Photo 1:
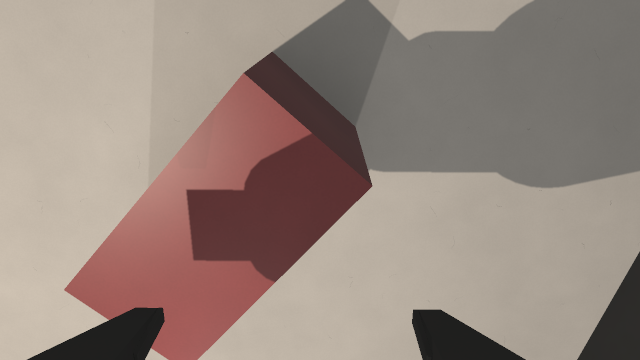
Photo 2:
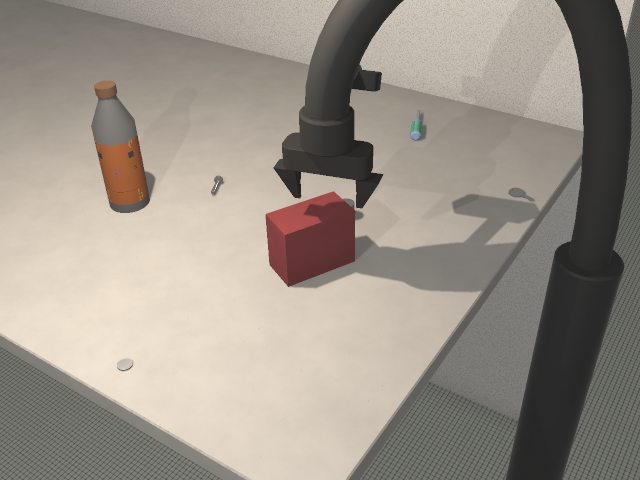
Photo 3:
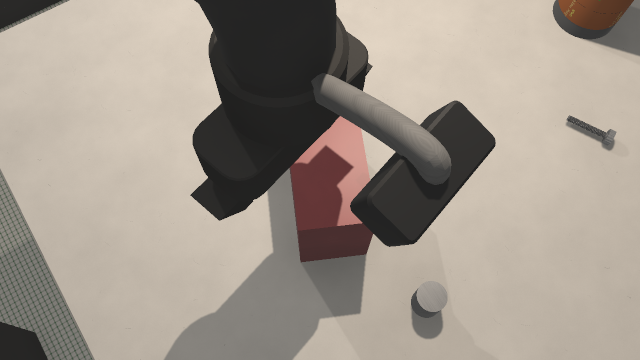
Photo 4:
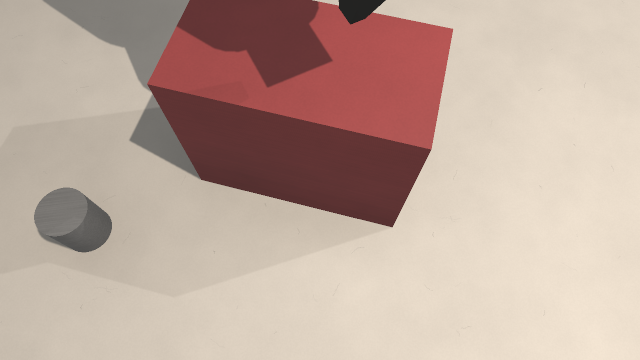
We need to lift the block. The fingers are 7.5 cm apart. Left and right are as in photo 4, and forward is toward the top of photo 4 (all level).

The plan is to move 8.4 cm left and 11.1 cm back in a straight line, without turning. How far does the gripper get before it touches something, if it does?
All the way
